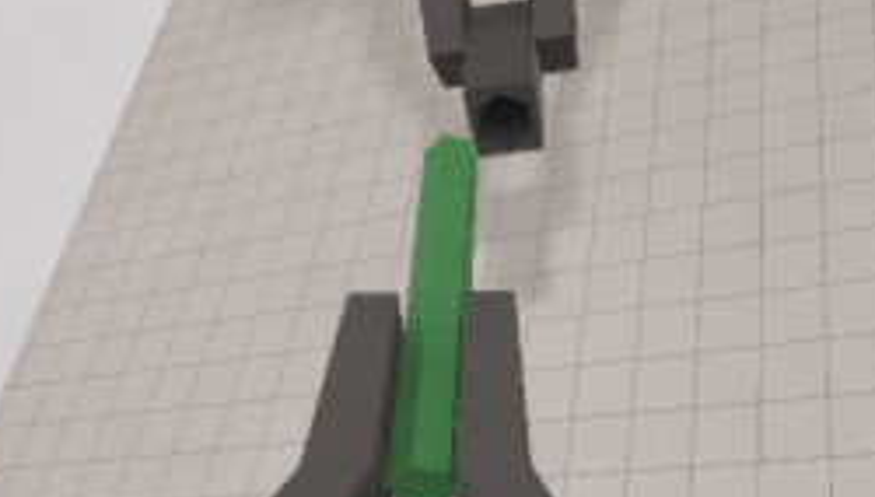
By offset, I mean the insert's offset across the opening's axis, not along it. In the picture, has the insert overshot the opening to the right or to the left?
It has overshot to the left.
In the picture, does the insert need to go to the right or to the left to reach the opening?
It needs to go to the right.
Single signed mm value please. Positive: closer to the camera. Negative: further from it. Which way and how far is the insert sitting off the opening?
-3
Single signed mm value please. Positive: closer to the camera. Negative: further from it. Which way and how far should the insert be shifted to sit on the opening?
3
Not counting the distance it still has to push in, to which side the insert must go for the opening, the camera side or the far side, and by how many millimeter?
To the camera side, 3 mm.
